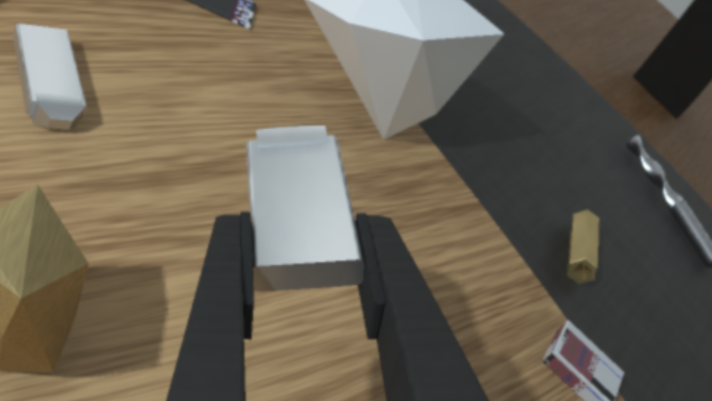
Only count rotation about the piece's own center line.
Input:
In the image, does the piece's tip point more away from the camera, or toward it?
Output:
away

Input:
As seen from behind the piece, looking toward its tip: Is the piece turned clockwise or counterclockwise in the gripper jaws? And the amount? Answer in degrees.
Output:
counterclockwise, 5.5°

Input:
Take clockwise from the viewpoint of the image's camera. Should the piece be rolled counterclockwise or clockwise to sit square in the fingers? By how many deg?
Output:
clockwise, 5.5°
